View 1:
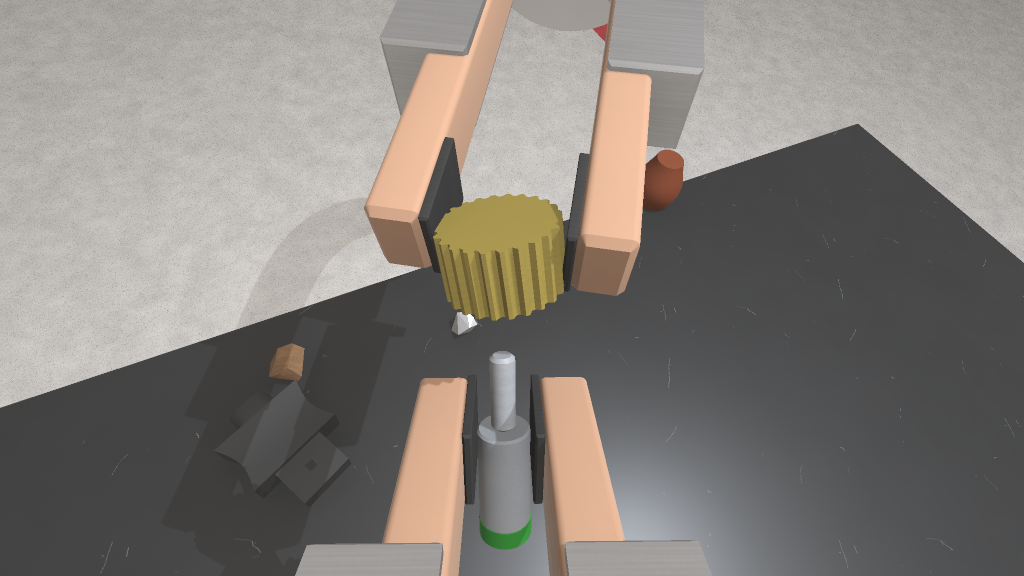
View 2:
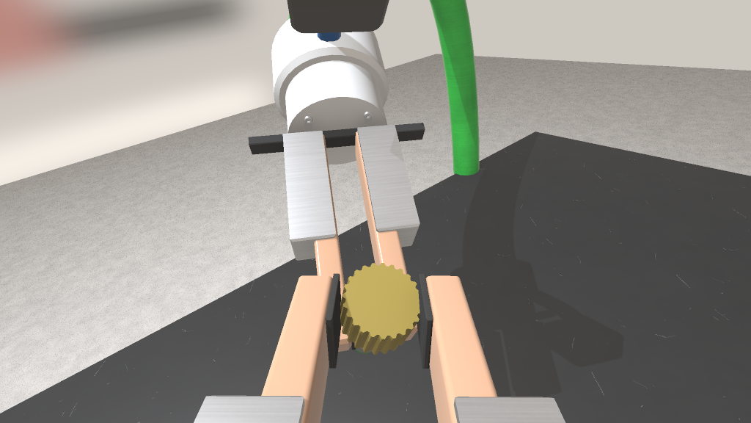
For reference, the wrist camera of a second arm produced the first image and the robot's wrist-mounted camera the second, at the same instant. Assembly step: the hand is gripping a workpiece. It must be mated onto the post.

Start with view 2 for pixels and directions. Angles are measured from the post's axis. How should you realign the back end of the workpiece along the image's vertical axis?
Tilt it down

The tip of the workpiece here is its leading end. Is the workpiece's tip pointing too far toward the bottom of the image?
Yes

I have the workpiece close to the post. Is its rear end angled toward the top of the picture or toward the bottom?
Top

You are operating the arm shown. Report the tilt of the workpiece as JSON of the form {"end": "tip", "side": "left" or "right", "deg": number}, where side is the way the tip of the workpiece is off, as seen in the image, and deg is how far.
{"end": "tip", "side": "left", "deg": 4}

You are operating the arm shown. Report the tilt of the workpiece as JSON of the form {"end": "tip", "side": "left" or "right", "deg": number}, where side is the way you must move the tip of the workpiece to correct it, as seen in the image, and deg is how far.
{"end": "tip", "side": "right", "deg": 4}

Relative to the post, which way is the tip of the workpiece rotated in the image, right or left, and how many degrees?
Left, 4 degrees

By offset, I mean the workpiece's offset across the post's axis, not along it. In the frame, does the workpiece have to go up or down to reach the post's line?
It has to go down in the frame.

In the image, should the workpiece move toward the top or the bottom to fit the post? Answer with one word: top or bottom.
bottom

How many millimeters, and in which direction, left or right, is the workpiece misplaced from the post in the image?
2 mm, left

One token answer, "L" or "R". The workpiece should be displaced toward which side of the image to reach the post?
R
